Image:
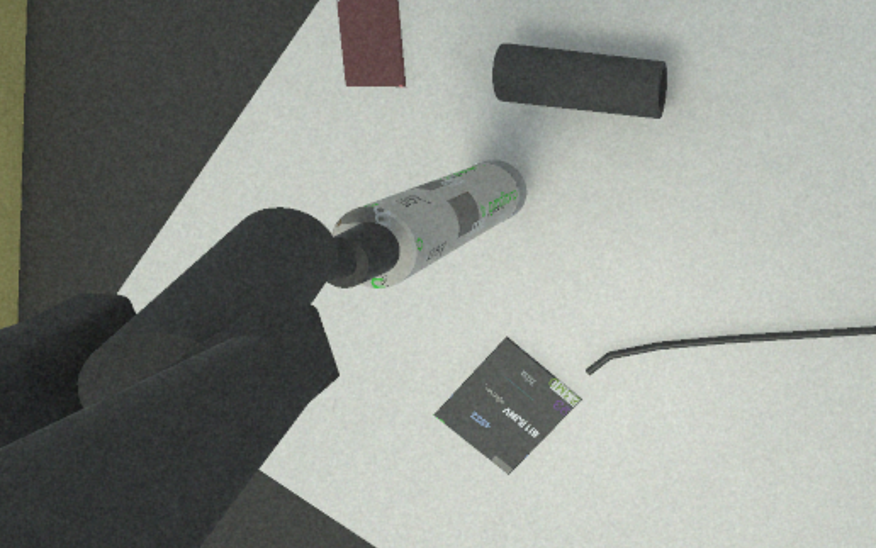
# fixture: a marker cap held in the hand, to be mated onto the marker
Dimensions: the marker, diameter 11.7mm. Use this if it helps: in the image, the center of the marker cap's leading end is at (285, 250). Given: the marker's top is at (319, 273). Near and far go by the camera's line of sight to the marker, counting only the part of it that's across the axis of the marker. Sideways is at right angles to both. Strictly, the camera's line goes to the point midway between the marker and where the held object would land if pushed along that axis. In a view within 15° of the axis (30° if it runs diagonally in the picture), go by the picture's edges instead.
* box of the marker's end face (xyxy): [309, 265, 328, 282]
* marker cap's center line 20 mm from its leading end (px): (242, 300)
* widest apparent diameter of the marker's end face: 20 px
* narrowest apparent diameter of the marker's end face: 17 px
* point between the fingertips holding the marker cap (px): (210, 334)
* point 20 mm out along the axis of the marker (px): (246, 308)
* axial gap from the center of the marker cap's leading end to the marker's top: 8 mm
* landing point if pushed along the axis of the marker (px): (311, 240)
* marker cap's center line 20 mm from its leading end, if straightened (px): (202, 283)

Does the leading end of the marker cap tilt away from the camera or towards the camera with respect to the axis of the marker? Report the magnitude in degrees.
10° away

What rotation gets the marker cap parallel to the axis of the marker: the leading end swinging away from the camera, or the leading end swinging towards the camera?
towards
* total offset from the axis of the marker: 7 mm
